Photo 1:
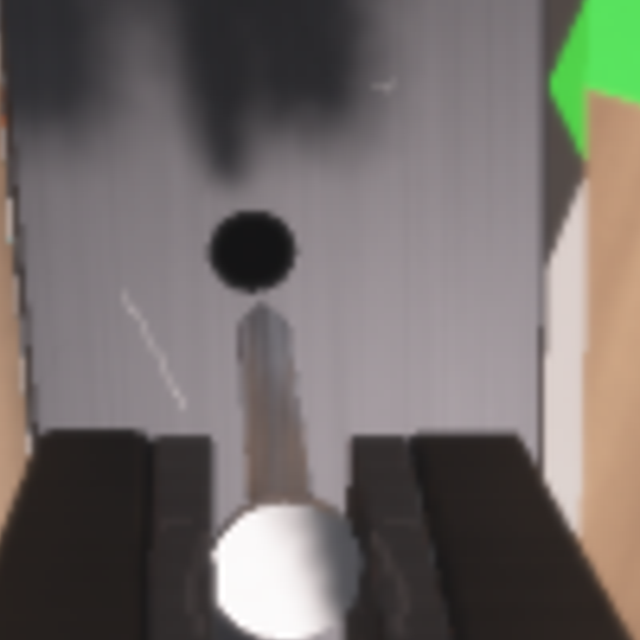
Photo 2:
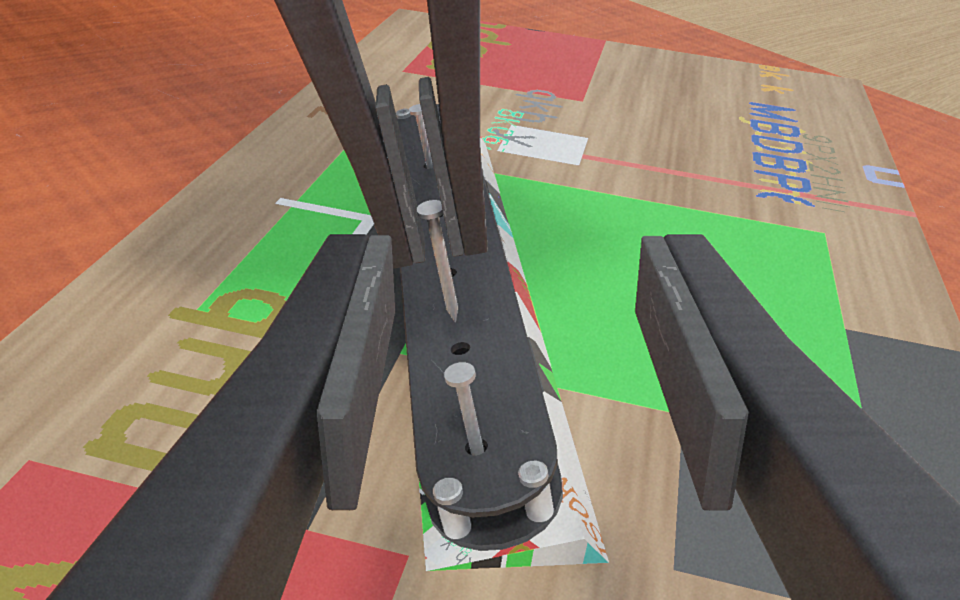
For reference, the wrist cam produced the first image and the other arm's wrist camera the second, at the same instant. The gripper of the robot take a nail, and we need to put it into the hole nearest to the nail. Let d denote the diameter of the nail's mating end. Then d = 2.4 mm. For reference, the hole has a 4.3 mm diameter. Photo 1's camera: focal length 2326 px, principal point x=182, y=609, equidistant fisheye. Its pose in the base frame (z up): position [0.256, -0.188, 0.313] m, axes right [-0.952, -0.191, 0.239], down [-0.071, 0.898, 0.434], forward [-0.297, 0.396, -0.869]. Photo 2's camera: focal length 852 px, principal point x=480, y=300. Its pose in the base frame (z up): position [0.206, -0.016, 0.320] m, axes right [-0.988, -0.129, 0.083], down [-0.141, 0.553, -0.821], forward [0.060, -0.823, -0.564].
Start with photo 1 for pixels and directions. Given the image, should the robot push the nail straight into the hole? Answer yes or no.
Yes. It's lined up and straight, so slide it straight in.
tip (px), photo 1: x=260, y=305
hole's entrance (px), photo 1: x=252, y=251
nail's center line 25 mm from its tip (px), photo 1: x=284, y=538
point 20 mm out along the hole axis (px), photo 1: x=265, y=404
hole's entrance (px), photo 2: x=460, y=348
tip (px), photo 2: x=455, y=321
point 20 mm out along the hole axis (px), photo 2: x=443, y=272
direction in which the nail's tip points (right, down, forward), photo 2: [0.15, 0.80, 0.58]
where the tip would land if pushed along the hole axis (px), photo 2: x=461, y=348
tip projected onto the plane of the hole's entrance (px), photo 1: x=256, y=254
